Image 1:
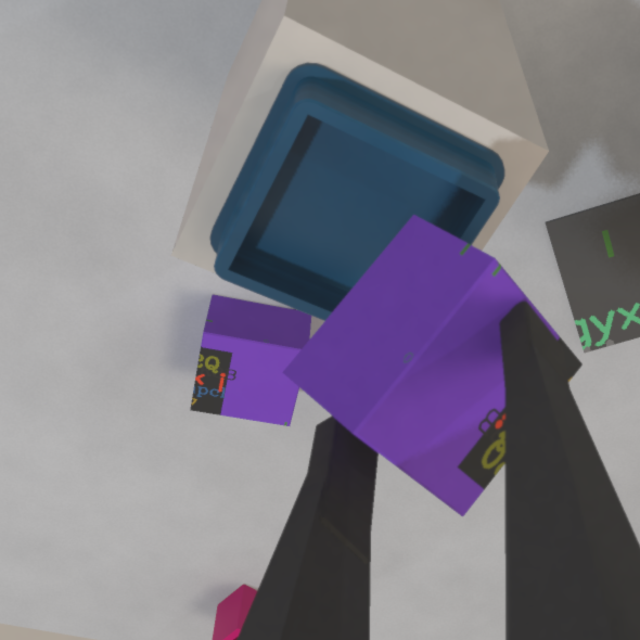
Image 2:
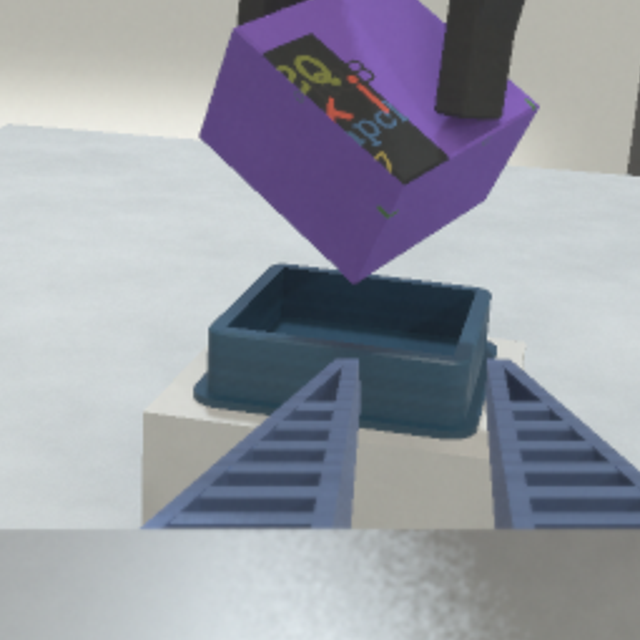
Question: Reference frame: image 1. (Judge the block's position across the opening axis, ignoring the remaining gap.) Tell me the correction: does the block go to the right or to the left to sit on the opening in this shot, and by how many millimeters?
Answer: To the left, 8 millimeters

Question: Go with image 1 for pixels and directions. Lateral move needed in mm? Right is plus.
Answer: -8 mm

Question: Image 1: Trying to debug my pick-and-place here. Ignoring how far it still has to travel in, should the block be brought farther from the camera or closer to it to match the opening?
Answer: Closer

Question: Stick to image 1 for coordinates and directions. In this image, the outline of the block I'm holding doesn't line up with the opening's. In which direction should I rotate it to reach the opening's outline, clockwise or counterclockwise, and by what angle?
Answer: Counterclockwise, 25°.

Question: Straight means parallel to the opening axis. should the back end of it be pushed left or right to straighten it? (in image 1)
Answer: left

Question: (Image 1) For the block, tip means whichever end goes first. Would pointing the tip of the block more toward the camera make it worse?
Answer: No

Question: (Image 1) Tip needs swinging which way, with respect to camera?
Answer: Toward the camera.
